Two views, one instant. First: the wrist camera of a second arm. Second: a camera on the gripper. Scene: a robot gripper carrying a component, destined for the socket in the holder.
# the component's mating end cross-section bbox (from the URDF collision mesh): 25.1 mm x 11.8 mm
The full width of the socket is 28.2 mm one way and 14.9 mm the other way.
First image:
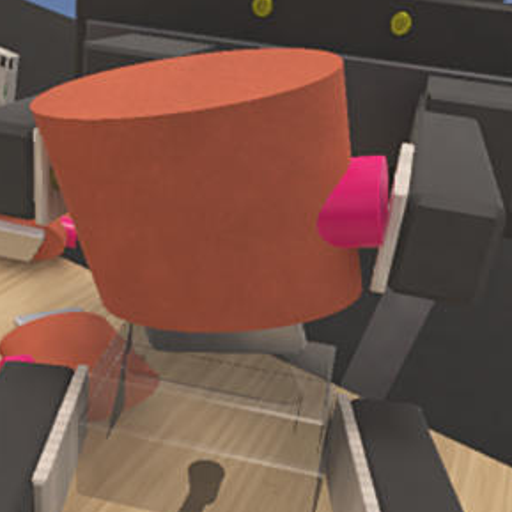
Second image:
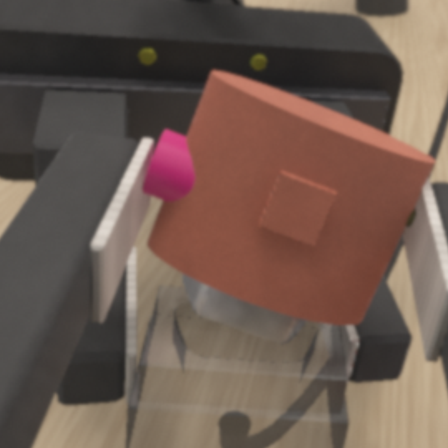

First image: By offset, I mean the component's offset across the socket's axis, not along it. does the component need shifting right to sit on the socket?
no
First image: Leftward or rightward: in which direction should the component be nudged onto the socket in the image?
Leftward
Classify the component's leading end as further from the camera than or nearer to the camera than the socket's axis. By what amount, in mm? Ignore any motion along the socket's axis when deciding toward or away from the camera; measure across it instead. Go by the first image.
further, 2 mm
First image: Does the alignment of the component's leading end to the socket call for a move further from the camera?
no
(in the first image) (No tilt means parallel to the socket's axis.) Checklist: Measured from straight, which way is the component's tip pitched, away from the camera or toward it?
The tip is pitched 8.1° away from the camera.
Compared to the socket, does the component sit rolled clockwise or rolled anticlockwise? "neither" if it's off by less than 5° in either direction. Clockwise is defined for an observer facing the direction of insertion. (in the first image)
neither
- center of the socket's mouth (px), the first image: (219, 359)
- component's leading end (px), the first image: (233, 330)
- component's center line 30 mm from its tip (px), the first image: (192, 153)
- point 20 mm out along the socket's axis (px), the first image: (232, 244)
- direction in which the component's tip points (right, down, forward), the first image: [0.20, 0.75, 0.63]
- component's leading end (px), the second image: (242, 315)
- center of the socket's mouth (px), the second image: (247, 328)
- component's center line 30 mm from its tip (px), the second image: (305, 166)
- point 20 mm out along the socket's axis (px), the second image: (260, 237)
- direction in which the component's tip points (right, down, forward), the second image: [-0.38, 0.90, 0.20]
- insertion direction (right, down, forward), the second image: [-0.15, 0.90, 0.41]
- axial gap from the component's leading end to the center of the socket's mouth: 5 mm
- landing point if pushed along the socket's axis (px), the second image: (239, 335)
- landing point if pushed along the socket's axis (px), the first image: (230, 354)
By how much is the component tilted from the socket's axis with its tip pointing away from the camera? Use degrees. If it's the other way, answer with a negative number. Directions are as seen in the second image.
-11.1
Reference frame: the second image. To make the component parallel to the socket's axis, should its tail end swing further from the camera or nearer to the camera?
nearer
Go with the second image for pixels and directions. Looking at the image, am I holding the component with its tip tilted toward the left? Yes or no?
Yes
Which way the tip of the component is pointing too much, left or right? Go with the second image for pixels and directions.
It points too much to the left.
